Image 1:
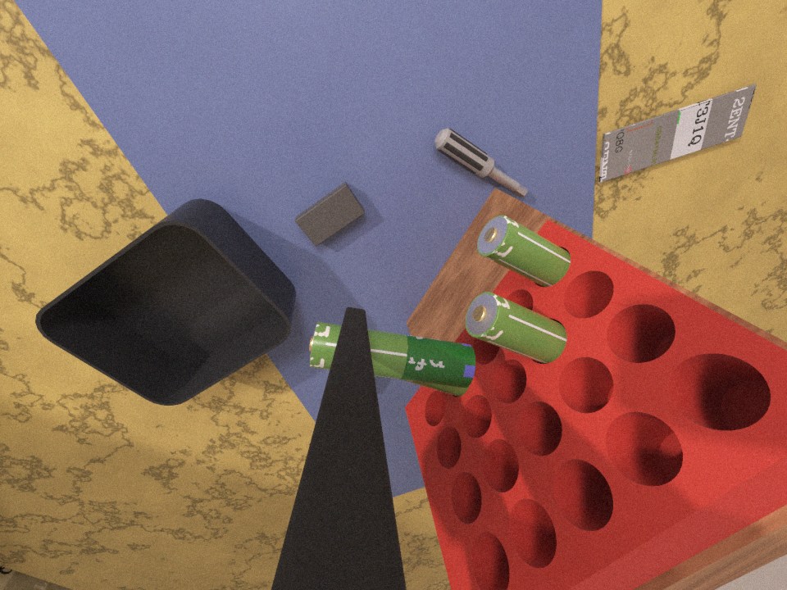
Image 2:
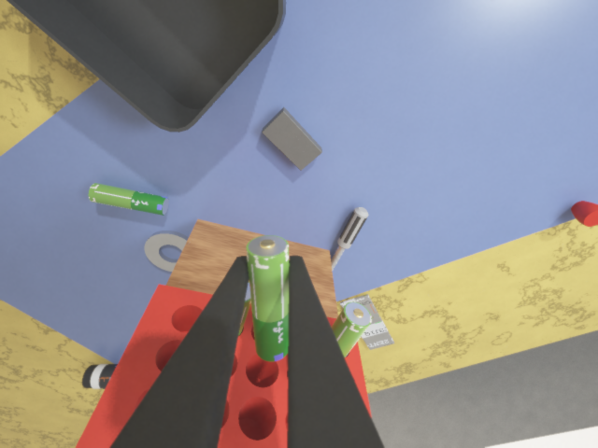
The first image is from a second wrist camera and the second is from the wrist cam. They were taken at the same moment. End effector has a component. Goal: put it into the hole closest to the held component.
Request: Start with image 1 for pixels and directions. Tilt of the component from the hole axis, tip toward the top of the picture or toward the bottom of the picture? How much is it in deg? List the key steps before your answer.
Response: Tip at (467, 365)
50 mm back along its center line: (350, 349)
If it were straight, that would be at (362, 330)
The difference has a component of 22.3 px toward the bottom of the picture
At about 2.6 px/mm, that's 22.3 / 2.6 = 8.6 mm
Its tail end leans asin(8.6 / 50) = 10° that way, so its tip points toward the top of the picture
So: 10° up

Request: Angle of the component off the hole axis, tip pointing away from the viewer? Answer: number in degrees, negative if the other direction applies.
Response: -16

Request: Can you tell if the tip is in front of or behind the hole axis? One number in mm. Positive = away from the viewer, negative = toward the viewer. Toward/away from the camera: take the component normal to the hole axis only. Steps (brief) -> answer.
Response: Image 1: tip at (467, 365), hole at (508, 380)
Image 2: tip at (272, 346), hole at (262, 369)
Let g be the gap along the axis, d the offset away from image 1's camera, and s the offset downward in image 1
s ≈ -0.5 mm
In image 1 it looks 17.0 mm out along the axis: 0.71 g + 0.71 d = 17.0
In image 2 it looks -0.2 mm across the axis (right is positive): -0.79 d - 0.61 s = -0.2
Solving: g = 23.3 mm, d = 0.6 mm
So: 0.6

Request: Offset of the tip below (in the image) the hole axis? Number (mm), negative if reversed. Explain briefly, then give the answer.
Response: Tip at (467, 365), hole at (508, 380)
Gap along the axis ≈ 23.4 mm
Pushed straight in, it lands at (507, 379)
Its miss has a component of 1.1 px toward the top of the picture
Scale that way ≈ 2.24 px/mm
Offset = 1.1 / 2.24 = 0.5 mm
So: -0.5
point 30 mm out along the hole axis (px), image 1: (455, 363)
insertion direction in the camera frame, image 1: [0.87, 0.34, 0.36]
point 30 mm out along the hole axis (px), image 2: (275, 341)
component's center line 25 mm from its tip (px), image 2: (270, 313)
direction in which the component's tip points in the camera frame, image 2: [-0.01, 0.88, 0.48]
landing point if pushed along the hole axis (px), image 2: (262, 368)

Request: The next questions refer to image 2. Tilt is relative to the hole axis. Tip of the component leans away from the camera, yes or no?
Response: No

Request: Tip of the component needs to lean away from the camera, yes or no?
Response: Yes
